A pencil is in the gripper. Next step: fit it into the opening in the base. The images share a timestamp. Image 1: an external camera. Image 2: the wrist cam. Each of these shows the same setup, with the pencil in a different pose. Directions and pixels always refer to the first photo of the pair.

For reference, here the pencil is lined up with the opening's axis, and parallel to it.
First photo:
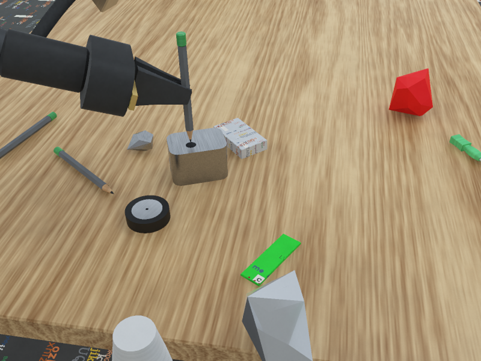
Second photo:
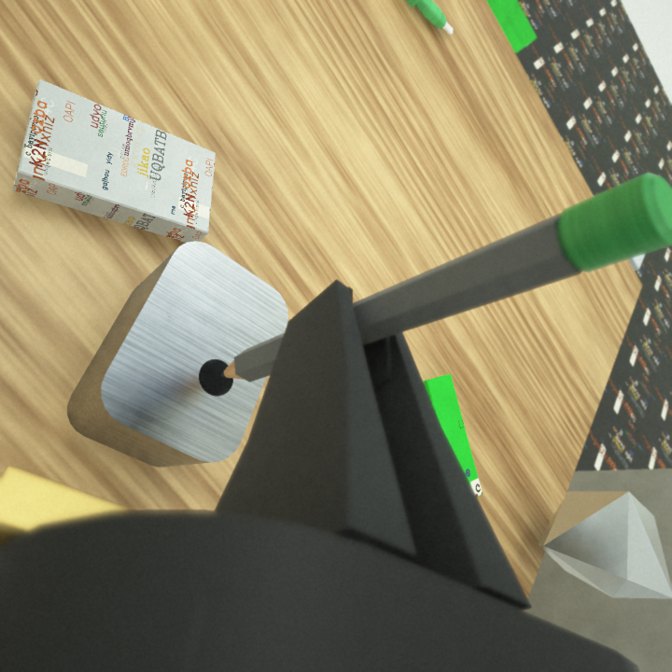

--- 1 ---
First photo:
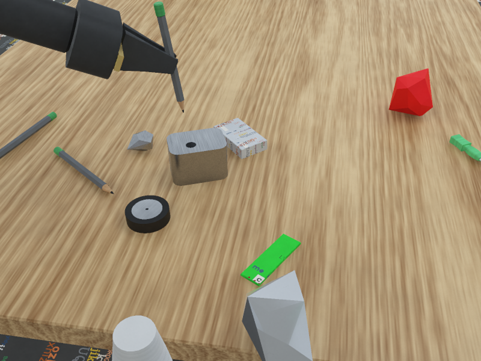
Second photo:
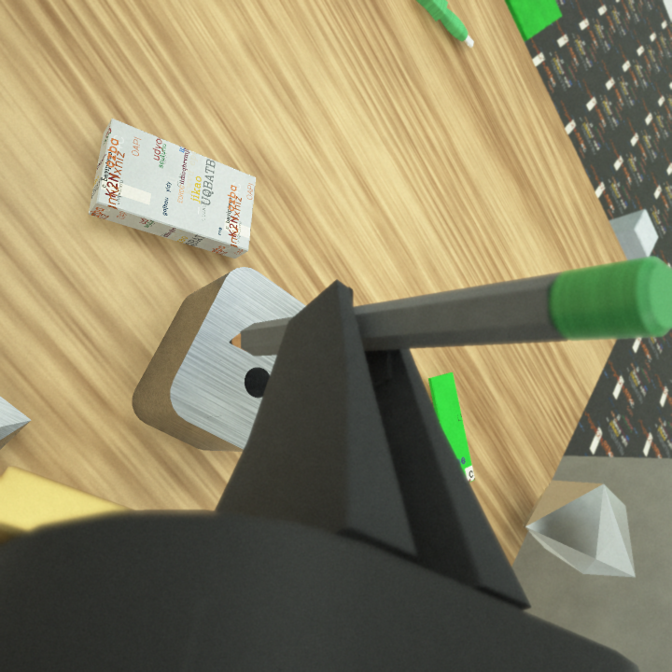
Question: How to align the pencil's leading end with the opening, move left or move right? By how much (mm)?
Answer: 5.3 mm right

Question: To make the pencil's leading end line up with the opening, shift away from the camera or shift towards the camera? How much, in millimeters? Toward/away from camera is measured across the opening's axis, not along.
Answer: 28.2 mm towards

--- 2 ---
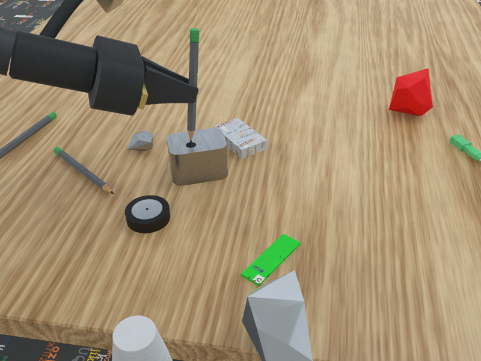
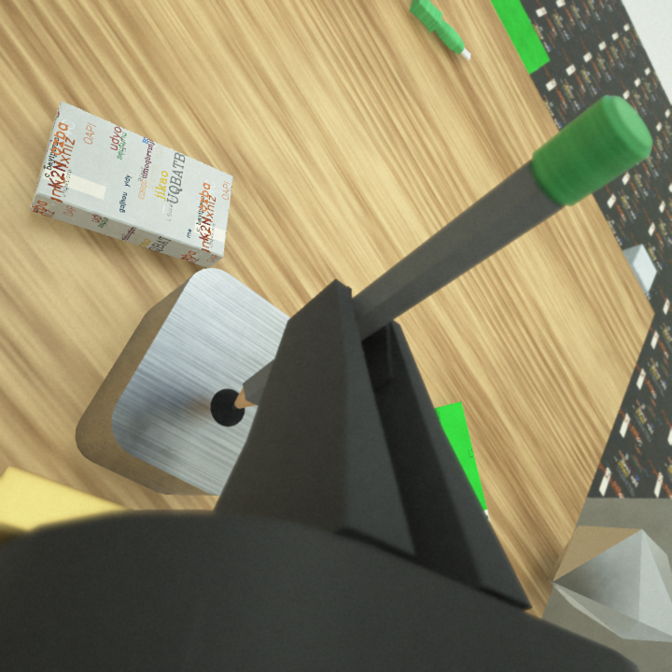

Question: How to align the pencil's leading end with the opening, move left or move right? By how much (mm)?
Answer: 0.1 mm right

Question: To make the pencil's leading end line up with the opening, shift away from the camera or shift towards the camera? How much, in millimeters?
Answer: 0.7 mm away

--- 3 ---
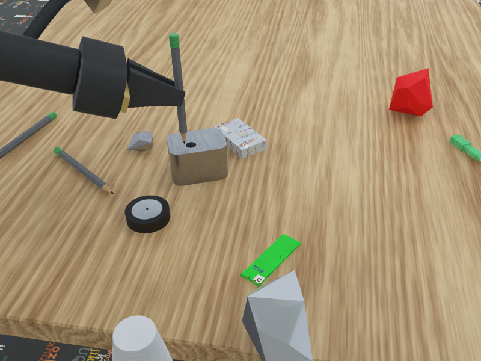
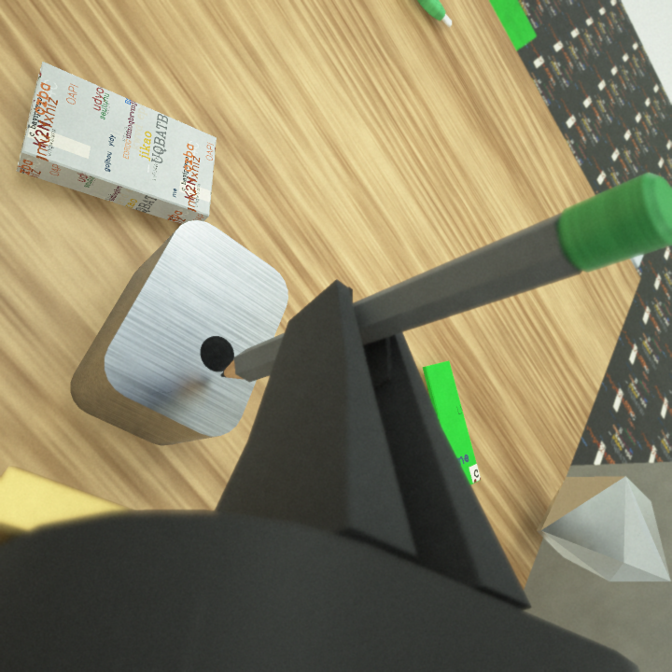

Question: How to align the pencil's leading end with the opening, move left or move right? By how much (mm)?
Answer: 7.4 mm right

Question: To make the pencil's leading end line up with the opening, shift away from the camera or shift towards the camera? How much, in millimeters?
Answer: 3.7 mm away

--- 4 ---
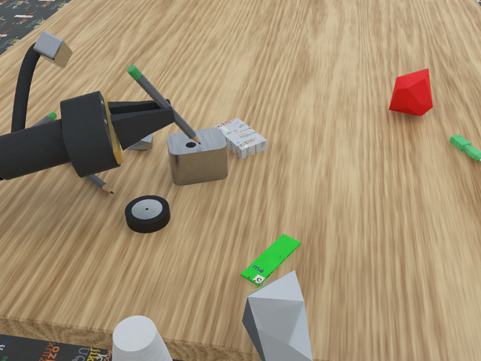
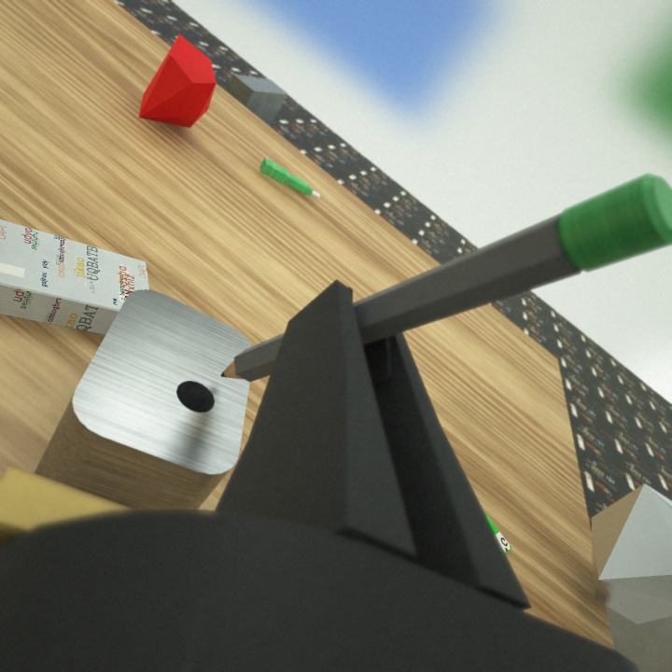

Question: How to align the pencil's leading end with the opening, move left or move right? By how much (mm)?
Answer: 11.5 mm left

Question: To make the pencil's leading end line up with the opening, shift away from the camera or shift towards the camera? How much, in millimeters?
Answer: 4.6 mm away

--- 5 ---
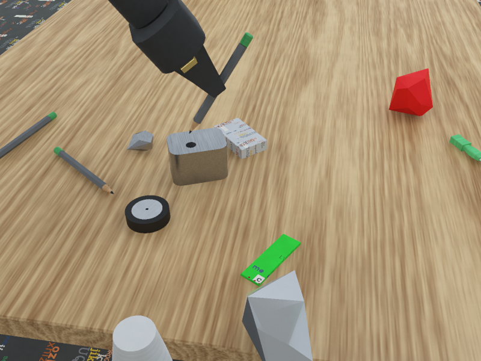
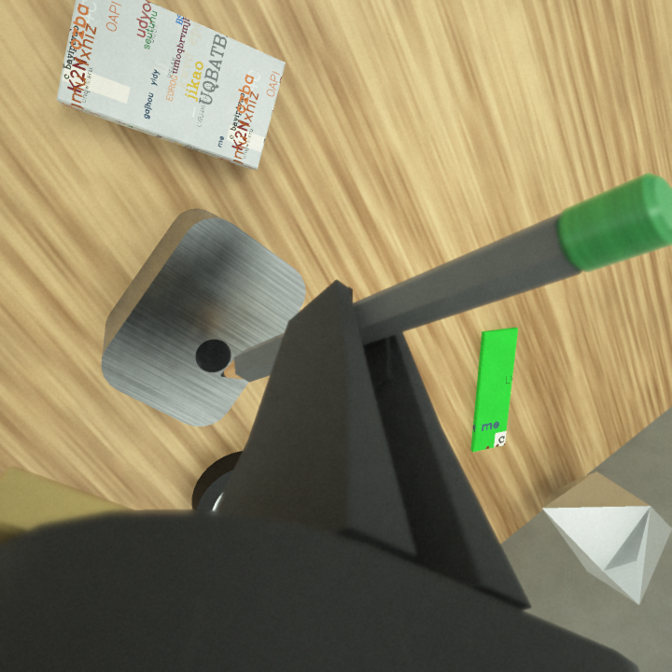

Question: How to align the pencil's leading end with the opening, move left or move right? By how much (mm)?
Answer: 0.6 mm right

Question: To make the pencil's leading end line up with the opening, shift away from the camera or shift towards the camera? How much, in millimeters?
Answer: 0.9 mm away
